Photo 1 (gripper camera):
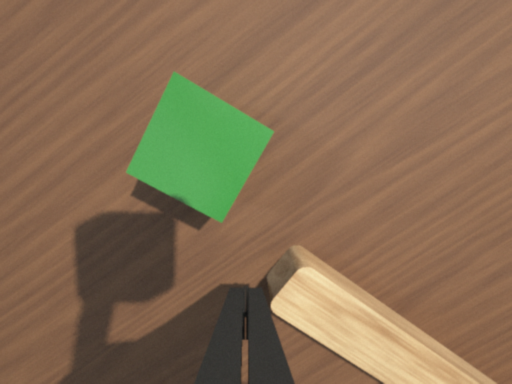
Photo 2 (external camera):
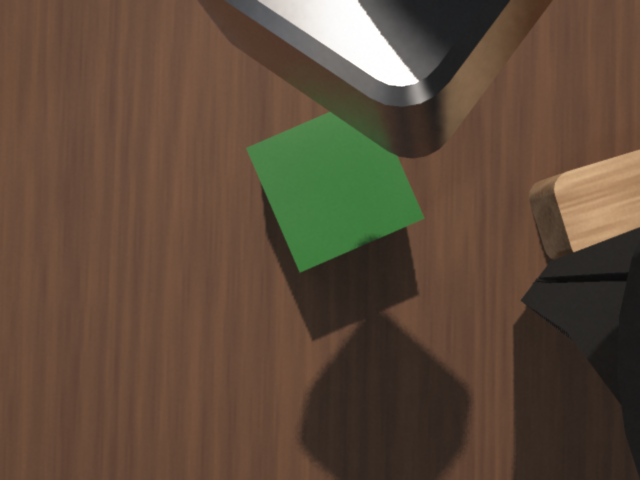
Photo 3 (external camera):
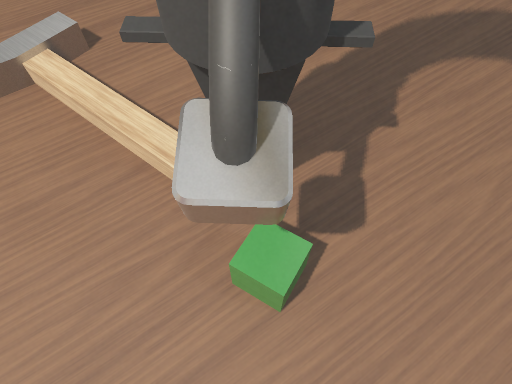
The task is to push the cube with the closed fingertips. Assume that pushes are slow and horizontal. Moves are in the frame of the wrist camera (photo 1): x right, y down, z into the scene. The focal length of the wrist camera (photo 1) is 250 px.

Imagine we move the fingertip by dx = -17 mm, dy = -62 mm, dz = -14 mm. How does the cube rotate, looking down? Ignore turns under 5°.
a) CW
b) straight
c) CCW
b
